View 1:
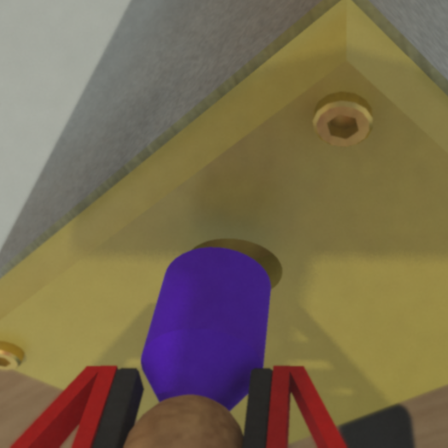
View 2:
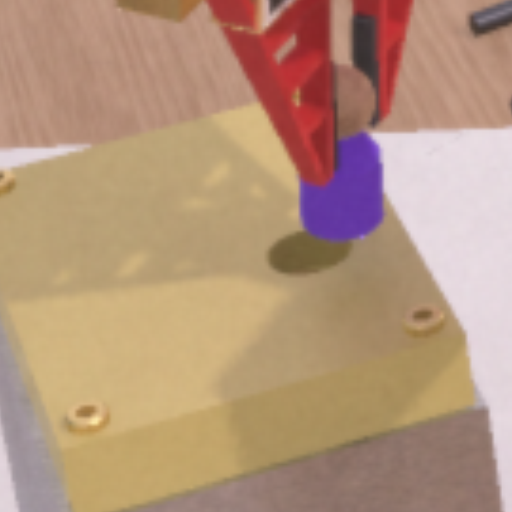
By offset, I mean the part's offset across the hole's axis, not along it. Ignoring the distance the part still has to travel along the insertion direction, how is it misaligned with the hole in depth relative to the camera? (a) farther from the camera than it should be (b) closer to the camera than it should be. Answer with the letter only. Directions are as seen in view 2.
b

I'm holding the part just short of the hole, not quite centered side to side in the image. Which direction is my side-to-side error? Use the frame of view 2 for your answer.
Rightward.

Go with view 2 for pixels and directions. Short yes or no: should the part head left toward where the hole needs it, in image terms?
Yes

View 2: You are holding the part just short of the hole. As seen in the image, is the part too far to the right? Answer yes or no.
Yes

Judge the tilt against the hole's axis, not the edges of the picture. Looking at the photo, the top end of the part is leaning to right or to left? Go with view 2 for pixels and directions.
right

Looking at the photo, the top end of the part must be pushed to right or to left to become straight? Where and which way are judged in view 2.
left

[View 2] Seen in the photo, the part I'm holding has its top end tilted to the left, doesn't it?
No

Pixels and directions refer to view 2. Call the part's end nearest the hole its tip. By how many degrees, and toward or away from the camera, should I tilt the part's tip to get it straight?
5 degrees, toward the camera.

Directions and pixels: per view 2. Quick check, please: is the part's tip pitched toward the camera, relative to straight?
No

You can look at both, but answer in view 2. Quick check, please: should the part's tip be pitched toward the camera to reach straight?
Yes
